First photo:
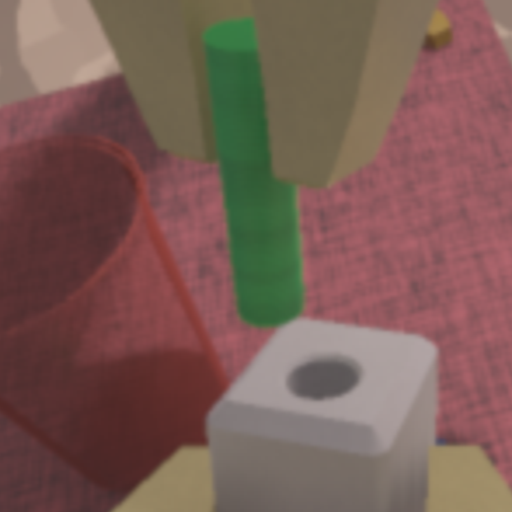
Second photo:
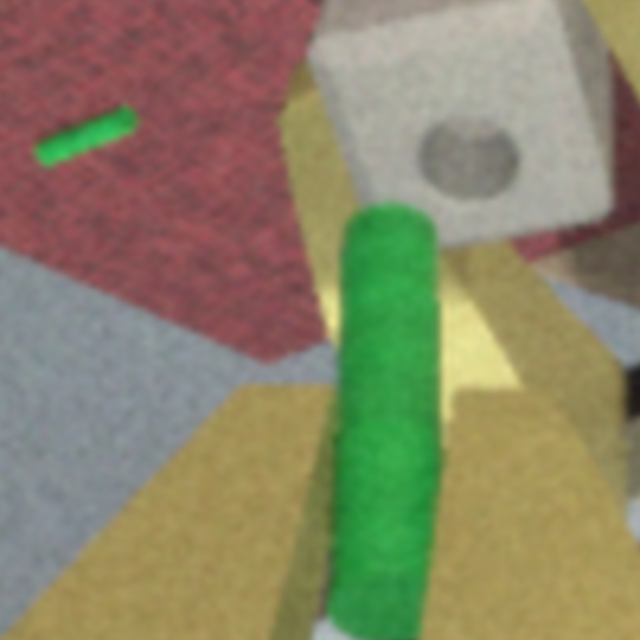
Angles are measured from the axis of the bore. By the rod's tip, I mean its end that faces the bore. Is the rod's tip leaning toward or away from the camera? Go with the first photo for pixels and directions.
It's leaning away from the camera.
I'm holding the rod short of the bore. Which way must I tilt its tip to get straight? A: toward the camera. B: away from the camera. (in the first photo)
A
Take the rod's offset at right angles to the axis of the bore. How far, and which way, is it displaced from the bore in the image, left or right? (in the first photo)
5 mm left
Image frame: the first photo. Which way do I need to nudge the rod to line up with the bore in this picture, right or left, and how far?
Right, 5 mm
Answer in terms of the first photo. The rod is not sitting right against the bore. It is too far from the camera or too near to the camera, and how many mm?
Too far from the camera, by 2 mm.
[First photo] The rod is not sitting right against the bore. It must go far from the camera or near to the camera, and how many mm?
Near to the camera, by 2 mm.
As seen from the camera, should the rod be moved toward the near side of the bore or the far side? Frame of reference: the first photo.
near
